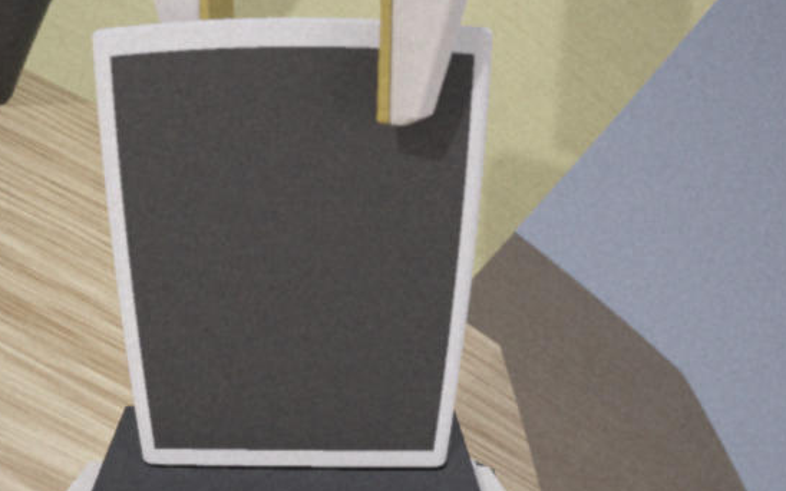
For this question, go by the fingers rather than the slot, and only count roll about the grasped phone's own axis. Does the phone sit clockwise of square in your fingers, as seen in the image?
No
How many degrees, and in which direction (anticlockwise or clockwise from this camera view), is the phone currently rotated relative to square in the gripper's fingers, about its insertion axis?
26°, anticlockwise
